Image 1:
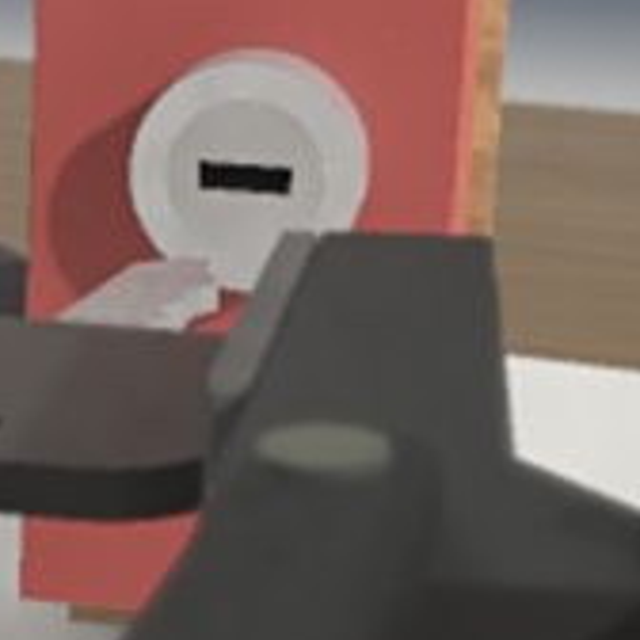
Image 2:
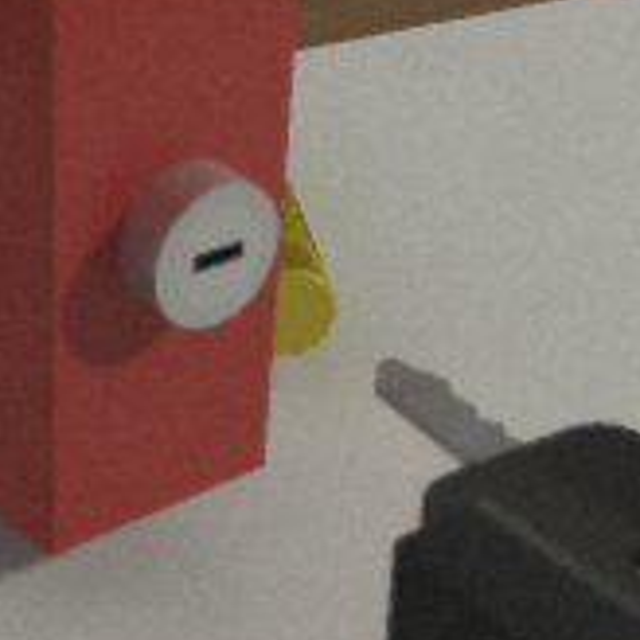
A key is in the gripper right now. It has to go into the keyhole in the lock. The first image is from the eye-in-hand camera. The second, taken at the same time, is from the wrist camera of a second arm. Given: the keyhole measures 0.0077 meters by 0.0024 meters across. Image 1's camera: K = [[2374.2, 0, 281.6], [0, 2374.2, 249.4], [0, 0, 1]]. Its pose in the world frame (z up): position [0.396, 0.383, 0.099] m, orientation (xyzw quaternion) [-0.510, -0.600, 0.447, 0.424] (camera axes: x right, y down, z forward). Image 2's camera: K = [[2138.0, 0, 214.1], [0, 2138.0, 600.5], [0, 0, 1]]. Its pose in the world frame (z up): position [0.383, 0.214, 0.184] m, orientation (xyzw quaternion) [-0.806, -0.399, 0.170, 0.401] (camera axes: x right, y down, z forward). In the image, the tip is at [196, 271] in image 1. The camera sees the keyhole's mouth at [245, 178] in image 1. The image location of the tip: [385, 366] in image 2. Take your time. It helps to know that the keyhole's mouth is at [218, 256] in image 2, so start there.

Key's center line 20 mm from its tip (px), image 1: [107, 338]
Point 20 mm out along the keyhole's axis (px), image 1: [208, 234]
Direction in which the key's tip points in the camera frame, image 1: [0.24, -0.20, 0.95]
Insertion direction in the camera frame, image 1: [0.12, -0.23, 0.97]
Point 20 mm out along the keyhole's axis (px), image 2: [327, 329]
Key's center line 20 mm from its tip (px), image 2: [495, 452]
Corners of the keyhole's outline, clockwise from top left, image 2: [193, 256], [243, 238], [242, 256], [192, 274]
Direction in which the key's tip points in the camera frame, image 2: [-0.53, -0.53, 0.67]
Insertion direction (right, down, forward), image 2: [-0.62, -0.51, 0.60]
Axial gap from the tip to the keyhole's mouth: 29.3 mm
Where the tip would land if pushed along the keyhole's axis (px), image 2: [221, 258]
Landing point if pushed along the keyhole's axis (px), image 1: [252, 183]
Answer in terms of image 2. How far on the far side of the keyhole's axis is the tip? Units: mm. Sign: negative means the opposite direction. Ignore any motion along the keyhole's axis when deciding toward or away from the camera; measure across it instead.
+0.7
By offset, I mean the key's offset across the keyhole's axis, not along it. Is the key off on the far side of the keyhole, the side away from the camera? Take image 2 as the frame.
Yes
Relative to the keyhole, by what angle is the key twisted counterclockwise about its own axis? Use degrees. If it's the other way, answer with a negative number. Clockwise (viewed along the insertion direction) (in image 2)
+3
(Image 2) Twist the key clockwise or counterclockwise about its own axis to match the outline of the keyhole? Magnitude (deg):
3° clockwise
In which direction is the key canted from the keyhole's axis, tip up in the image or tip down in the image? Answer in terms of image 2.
Up
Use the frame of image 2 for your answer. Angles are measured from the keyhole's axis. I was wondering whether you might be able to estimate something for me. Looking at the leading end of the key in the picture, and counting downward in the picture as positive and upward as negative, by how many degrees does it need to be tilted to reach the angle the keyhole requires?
+3°
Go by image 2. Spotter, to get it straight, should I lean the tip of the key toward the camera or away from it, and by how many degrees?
Toward the camera, 6°
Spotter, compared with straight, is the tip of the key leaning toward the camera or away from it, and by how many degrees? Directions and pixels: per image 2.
Away from the camera, 6°
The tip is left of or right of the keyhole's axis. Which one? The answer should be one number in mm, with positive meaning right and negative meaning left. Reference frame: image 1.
+0.6
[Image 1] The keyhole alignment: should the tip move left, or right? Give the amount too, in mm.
0.6 mm left
